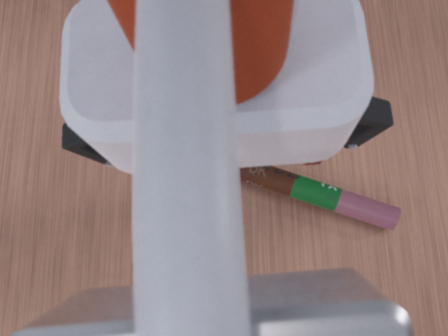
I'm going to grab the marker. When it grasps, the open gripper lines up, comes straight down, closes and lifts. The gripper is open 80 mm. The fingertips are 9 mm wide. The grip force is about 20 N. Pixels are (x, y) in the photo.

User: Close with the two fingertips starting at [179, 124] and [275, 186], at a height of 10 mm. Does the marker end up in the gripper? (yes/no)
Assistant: no
